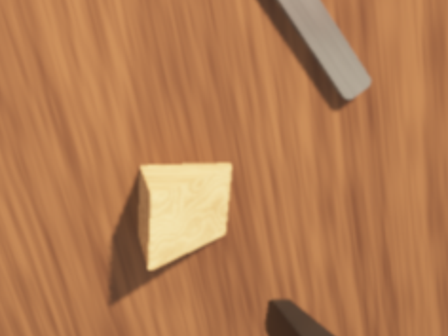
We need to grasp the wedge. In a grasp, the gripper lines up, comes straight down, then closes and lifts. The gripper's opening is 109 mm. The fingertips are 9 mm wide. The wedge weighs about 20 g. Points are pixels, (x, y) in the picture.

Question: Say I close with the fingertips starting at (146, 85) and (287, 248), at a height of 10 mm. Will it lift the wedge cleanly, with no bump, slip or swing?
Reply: No.
